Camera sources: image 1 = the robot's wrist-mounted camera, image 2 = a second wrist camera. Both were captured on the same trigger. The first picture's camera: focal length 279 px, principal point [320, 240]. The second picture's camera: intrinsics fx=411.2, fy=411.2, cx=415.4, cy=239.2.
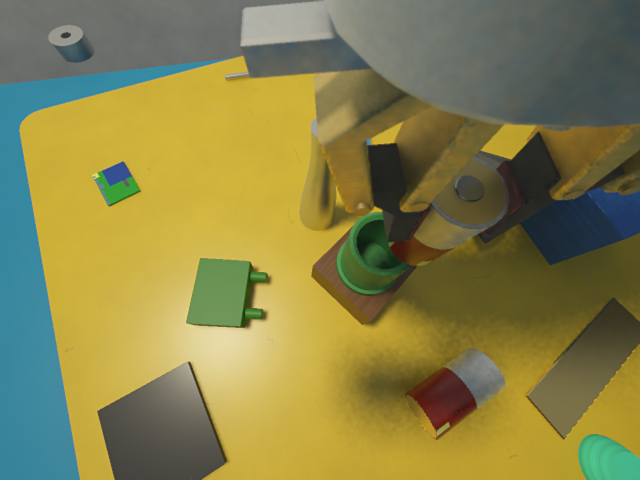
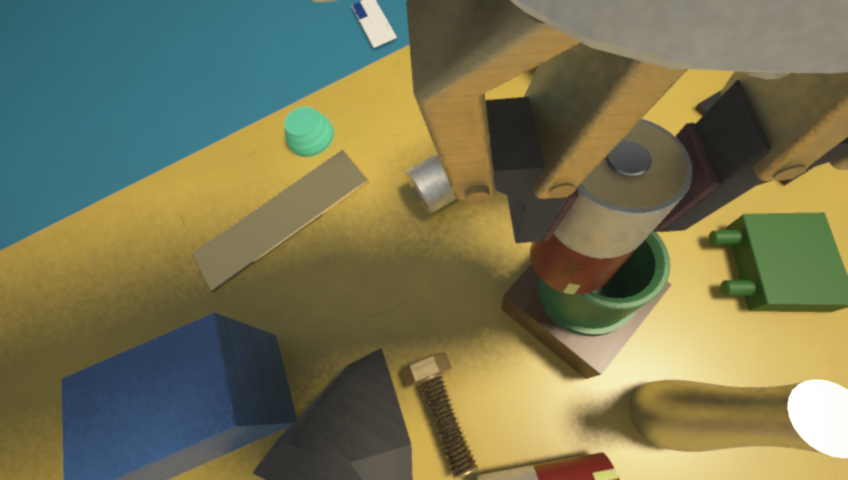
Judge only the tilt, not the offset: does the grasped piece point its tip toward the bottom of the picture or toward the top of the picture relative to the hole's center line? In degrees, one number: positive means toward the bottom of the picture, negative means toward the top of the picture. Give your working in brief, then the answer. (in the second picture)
Tip at [571, 256]
50 mm back along its center line: [627, 160]
If it were straight, that would be at [618, 174]
The difference has a component of 13.9 px toward the top of the picture
At about 4.14 px/mm, that's 13.9 / 4.14 = 3.4 mm
Its back end leans asin(3.4 / 50) = 4° that way, so its tip points toward the bottom of the picture
Answer: 4
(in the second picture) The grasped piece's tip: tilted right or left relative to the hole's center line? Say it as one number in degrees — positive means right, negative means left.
-3
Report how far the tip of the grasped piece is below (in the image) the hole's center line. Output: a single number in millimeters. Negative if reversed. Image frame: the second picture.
0.2
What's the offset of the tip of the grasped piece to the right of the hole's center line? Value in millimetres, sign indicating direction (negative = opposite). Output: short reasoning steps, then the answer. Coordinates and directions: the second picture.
Tip at [571, 256], hole at [613, 257]
Gap along the axis ≈ 3.7 mm
Pushed straight in, it lands at [568, 260]
Its miss has a component of 44.8 px left
Scale that way ≈ 3.2 px/mm
Offset = 44.8 / 3.2 = 14.0 mm
Answer: -14.0
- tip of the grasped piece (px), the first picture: [414, 239]
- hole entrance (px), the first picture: [383, 242]
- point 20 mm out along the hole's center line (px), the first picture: [396, 224]
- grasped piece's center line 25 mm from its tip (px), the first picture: [435, 220]
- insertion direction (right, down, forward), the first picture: [-0.06, 0.37, 0.93]
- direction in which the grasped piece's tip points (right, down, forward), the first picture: [-0.01, 0.31, 0.95]
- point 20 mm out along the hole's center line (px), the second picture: [634, 233]
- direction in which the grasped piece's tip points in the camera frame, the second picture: [0.10, 0.44, 0.89]
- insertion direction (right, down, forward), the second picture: [0.15, 0.38, 0.91]
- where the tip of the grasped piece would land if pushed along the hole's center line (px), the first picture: [411, 242]
